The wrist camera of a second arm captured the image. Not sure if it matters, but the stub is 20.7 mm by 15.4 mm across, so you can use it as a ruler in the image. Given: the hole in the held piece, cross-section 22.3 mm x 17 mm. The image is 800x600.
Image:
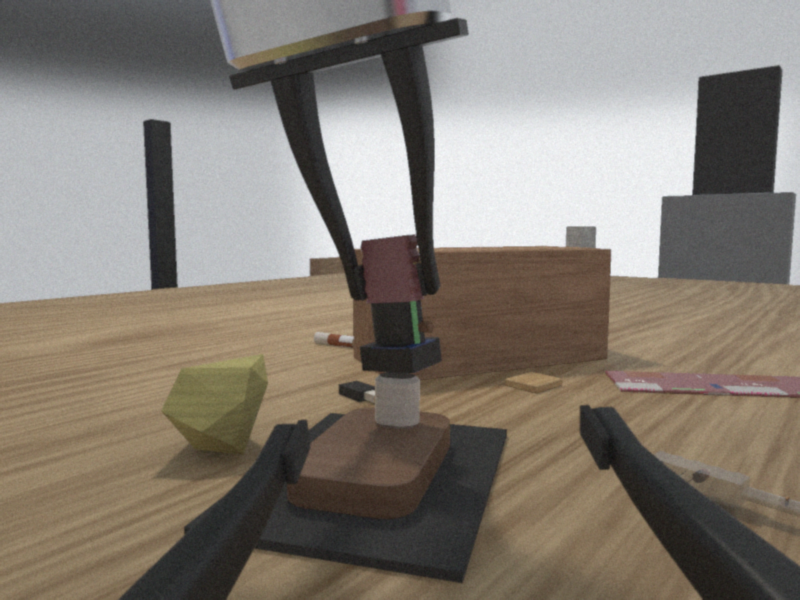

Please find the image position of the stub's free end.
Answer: (397, 375)
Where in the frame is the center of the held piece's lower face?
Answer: (402, 366)
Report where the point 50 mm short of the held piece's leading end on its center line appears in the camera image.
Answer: (390, 258)
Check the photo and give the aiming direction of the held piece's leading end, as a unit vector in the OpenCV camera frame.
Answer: [0.11, 0.99, 0.08]
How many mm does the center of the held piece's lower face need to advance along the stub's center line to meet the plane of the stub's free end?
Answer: 3.7 mm
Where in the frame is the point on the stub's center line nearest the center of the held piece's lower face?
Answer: (397, 367)
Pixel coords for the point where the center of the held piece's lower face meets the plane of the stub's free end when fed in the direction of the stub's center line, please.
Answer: (402, 373)
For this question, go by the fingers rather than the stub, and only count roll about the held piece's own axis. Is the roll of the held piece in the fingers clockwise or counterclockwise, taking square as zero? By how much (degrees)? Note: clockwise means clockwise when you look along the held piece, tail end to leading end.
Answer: clockwise, 14.9°
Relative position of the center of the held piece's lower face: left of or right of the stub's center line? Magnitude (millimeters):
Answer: right, 2.2 mm
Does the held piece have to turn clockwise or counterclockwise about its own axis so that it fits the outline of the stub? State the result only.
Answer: counterclockwise
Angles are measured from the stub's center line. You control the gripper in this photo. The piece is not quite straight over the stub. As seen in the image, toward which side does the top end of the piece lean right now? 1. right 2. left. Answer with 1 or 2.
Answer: 2
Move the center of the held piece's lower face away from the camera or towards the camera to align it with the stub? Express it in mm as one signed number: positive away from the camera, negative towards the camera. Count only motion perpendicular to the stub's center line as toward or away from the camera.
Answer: -2.8
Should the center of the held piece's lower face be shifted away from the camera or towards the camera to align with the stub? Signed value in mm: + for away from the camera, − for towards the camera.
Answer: -2.8
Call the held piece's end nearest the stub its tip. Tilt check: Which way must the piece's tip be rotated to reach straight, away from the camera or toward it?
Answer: The tip must be rotated 2.0° away from the camera.
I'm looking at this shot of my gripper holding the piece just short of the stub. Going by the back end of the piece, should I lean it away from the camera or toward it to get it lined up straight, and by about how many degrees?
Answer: Toward the camera, 2.0°
